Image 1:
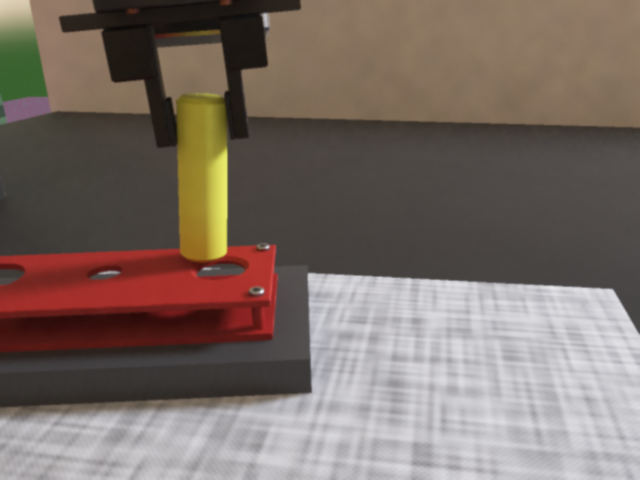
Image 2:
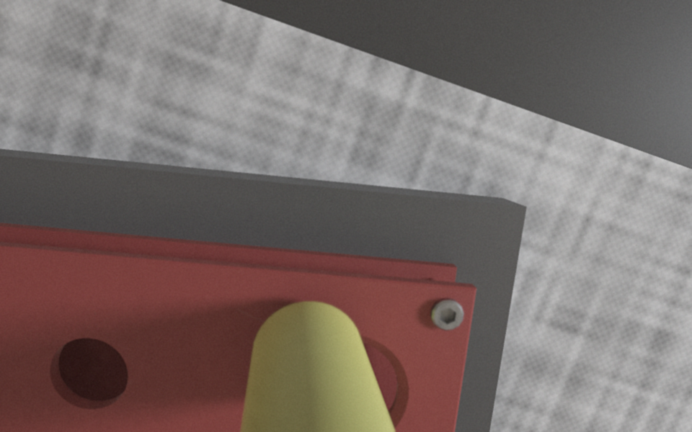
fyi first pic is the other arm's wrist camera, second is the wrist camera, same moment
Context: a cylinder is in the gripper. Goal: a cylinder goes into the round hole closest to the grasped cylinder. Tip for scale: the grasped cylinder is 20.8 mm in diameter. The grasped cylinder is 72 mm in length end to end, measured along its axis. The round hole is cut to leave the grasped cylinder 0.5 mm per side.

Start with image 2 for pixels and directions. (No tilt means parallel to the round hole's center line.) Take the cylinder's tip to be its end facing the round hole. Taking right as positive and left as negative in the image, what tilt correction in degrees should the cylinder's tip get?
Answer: 5°
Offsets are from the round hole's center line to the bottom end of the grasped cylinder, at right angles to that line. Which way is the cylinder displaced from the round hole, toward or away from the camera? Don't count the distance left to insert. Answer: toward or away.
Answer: toward
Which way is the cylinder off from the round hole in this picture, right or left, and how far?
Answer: Left, 7.8 mm
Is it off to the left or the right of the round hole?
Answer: left
